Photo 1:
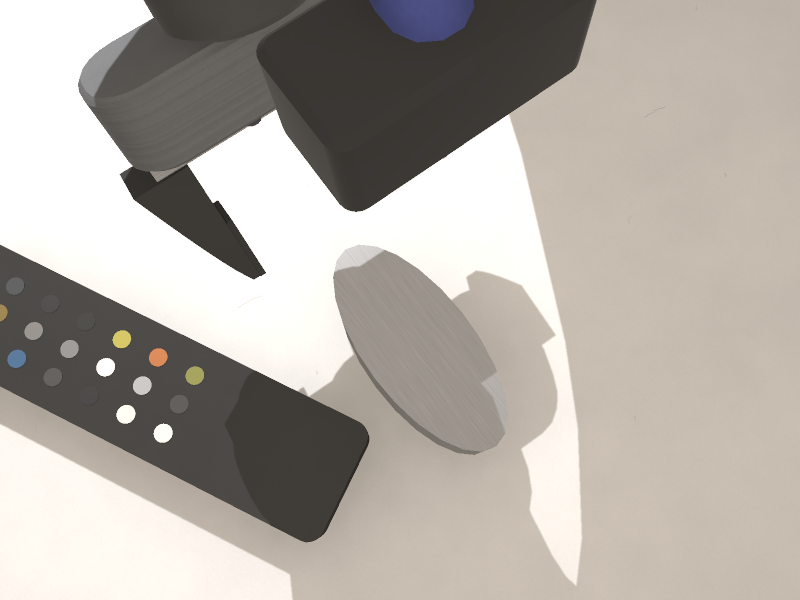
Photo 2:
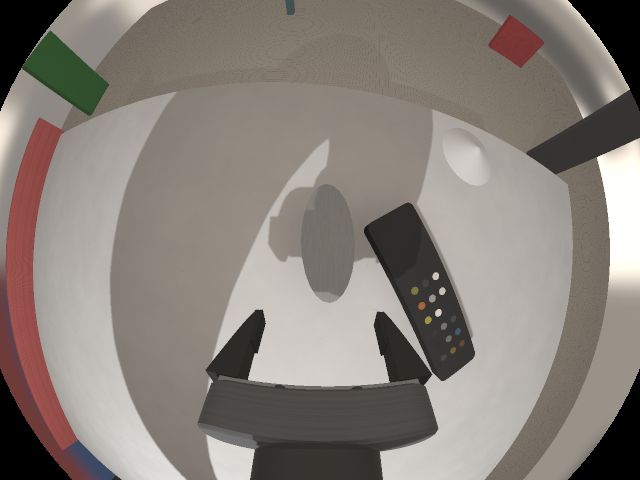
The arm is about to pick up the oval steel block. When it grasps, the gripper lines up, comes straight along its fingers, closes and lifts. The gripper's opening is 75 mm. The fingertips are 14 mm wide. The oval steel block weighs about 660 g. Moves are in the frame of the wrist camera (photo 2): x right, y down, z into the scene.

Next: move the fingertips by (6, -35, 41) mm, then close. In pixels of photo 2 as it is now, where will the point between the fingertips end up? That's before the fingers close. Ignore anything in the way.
(327, 261)

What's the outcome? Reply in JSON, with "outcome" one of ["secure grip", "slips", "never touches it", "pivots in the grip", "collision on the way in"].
{"outcome": "secure grip"}

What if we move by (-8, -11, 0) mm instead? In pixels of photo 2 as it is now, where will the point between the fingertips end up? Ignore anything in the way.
(306, 303)

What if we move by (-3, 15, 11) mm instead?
(315, 332)

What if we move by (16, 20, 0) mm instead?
(342, 344)

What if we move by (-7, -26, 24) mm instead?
(310, 275)

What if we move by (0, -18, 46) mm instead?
(319, 280)

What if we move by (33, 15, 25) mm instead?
(361, 323)

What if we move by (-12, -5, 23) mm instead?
(303, 301)
